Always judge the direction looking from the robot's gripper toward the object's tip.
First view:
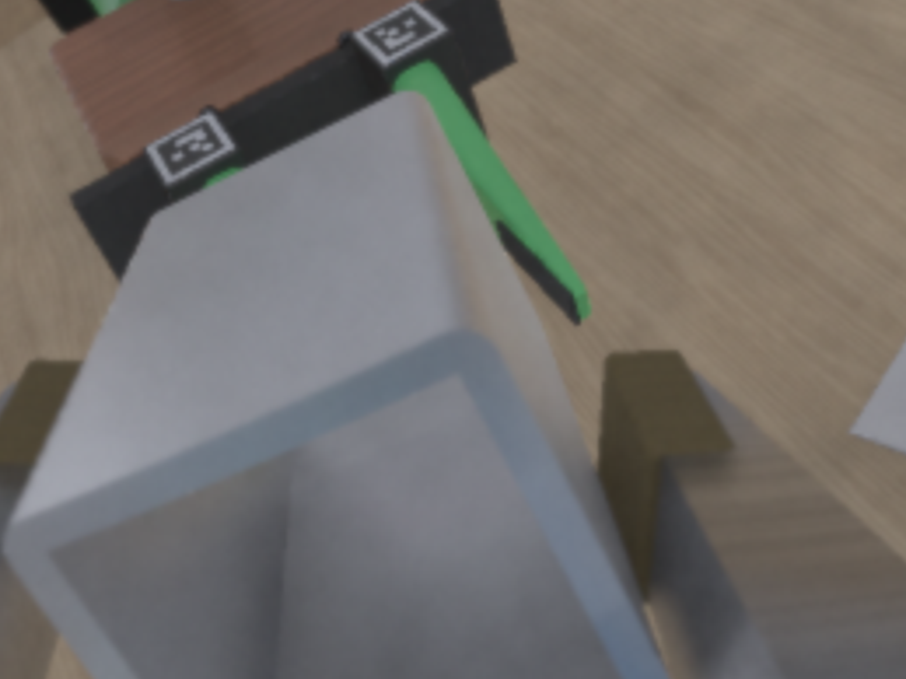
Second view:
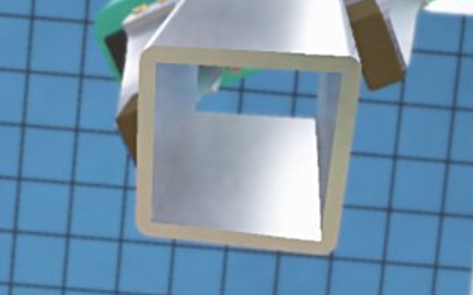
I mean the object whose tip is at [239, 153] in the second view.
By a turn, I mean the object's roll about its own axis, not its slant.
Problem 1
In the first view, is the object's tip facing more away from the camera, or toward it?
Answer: away

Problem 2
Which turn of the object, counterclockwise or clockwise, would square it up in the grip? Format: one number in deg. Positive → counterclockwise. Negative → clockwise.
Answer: -26
